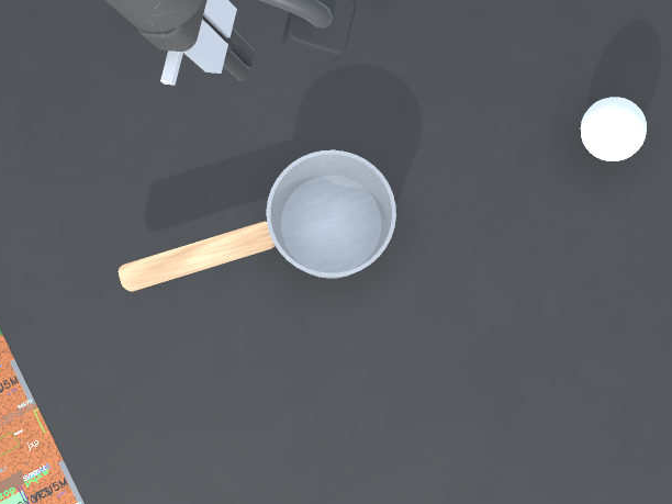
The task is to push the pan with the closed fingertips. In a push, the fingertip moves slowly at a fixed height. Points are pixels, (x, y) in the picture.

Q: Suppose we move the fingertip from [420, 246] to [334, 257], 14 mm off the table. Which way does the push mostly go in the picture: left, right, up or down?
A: left

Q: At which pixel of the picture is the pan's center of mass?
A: [318, 224]

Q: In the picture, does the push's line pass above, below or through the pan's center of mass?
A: Below it

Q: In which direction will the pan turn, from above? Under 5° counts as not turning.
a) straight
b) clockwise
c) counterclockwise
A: b
